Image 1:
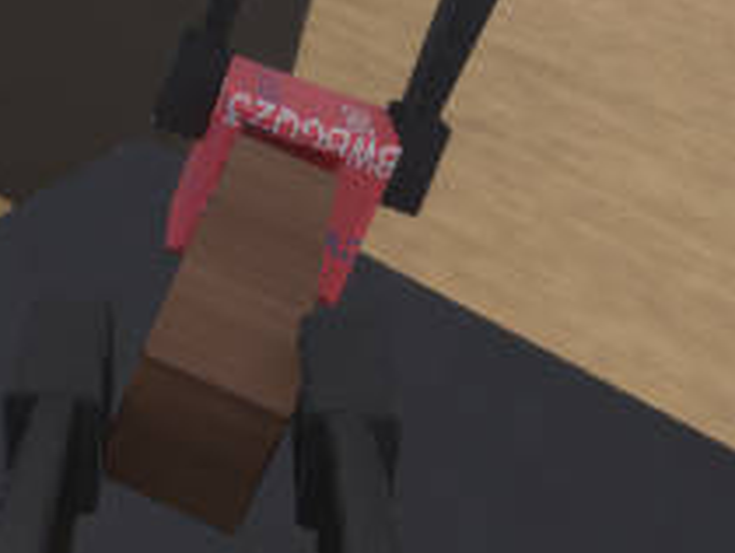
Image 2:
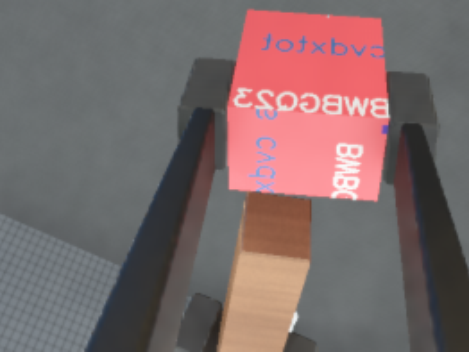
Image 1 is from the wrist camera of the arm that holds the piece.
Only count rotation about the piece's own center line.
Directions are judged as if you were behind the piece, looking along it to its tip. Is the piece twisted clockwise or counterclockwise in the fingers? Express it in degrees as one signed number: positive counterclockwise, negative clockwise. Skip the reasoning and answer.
-18.9
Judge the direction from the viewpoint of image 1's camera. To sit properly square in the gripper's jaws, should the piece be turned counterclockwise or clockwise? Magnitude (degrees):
Counterclockwise, 18.9°
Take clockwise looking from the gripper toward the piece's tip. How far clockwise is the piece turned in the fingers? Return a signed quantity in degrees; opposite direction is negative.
18.9
